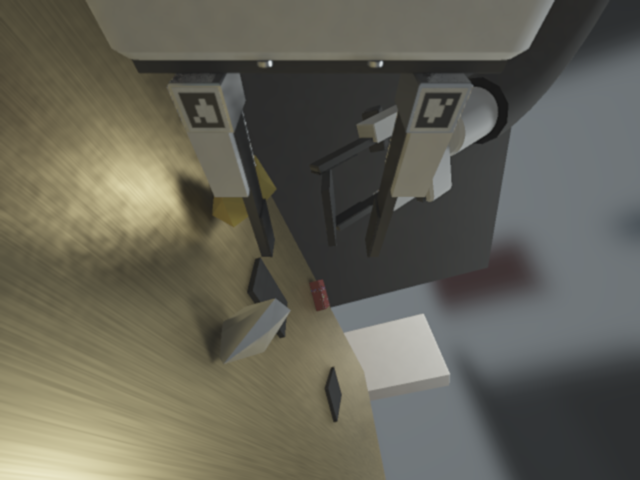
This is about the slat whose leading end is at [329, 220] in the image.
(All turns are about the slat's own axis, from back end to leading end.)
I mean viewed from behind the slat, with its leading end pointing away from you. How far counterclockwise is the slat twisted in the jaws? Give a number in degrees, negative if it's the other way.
+11

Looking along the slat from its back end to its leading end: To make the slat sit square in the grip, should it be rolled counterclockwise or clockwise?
Clockwise

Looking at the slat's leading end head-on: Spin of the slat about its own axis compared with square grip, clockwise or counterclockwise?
Clockwise
